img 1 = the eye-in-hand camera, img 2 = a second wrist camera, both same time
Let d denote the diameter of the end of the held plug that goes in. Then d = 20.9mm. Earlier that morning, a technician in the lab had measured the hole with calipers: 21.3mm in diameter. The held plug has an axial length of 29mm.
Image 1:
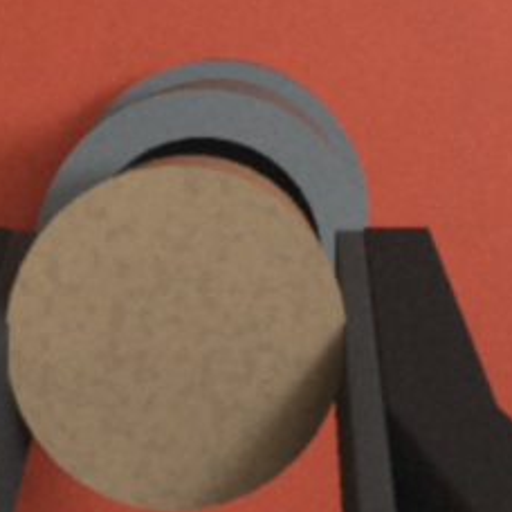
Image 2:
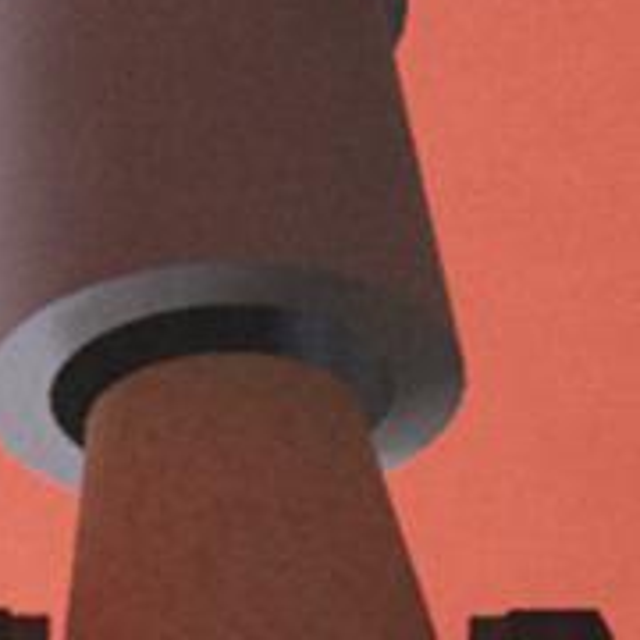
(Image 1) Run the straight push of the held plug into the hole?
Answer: Yes. It's lined up and straight, so slide it straight in.
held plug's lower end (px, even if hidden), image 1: (200, 261)
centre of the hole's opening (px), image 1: (201, 258)
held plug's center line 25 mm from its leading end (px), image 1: (180, 322)
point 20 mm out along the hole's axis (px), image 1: (186, 303)
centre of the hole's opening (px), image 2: (221, 398)
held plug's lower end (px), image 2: (223, 425)
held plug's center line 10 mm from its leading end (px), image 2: (241, 592)
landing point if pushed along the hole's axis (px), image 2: (221, 398)
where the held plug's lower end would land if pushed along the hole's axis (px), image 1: (201, 257)
